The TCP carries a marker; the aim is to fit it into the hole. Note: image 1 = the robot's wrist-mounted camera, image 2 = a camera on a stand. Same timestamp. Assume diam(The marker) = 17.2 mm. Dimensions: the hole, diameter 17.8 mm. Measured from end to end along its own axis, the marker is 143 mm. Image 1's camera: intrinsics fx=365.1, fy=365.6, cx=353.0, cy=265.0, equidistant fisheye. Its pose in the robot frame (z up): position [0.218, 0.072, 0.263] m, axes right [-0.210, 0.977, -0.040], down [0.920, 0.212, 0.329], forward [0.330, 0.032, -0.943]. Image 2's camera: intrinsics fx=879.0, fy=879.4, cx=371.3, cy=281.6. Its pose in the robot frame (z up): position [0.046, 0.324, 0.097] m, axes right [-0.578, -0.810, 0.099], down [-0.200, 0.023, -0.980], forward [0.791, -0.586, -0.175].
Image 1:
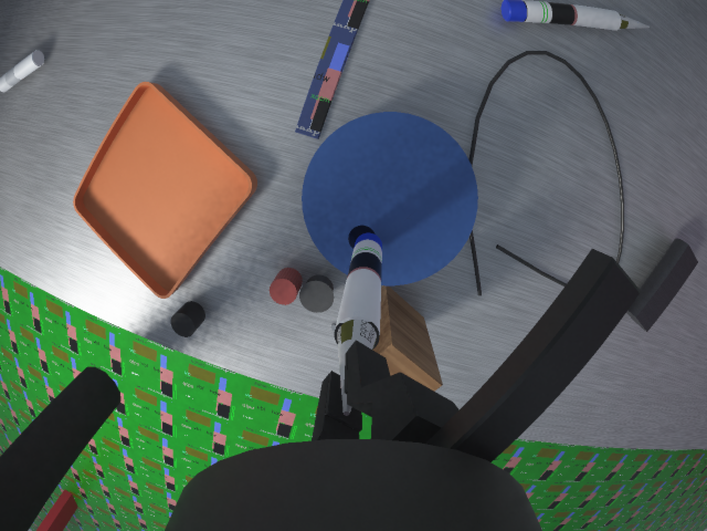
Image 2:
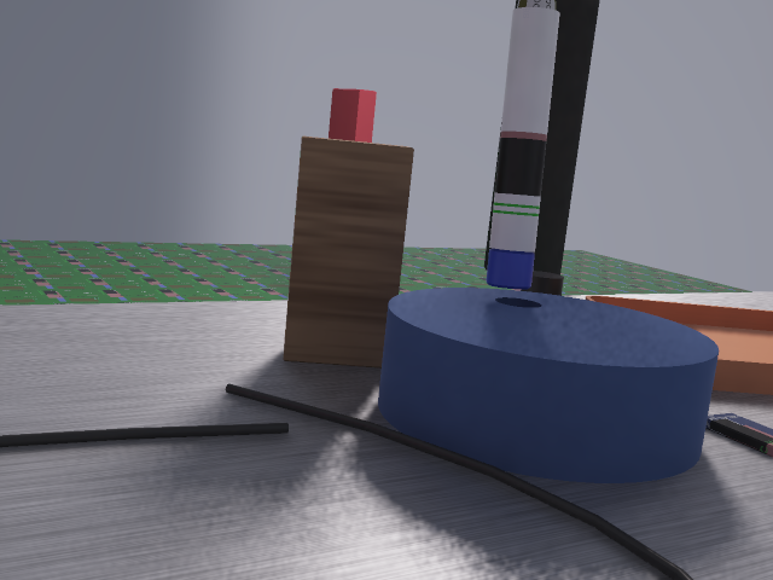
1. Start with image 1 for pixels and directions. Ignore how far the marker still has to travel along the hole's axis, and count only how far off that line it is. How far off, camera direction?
2.6 mm too far from the camera.
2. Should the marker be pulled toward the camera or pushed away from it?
pulled
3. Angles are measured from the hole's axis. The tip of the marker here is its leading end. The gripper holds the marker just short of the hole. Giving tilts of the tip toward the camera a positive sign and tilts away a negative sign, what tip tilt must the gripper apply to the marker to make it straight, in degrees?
-3°
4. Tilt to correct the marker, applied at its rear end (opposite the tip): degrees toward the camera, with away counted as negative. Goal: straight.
3°
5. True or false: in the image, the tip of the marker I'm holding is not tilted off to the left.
True
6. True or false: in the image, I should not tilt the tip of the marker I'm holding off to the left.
False
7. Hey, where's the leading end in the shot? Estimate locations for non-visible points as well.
(368, 245)
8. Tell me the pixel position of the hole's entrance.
(362, 238)
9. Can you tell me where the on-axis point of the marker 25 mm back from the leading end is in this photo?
(366, 260)
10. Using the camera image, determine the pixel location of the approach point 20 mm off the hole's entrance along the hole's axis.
(361, 247)
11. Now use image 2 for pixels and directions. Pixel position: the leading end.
(508, 286)
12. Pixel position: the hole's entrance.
(518, 302)
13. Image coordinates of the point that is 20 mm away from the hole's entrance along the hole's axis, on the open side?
(525, 251)
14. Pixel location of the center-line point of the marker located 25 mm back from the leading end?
(515, 221)
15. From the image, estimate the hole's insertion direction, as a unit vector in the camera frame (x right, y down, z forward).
[-0.10, 0.98, 0.18]
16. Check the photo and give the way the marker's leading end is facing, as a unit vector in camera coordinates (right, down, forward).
[-0.08, 0.99, 0.11]
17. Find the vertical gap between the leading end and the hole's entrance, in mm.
6.0
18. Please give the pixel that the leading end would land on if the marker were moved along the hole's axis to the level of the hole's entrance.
(506, 301)
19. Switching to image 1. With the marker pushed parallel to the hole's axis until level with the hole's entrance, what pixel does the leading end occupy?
(368, 242)
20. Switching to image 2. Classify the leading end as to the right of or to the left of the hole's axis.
left
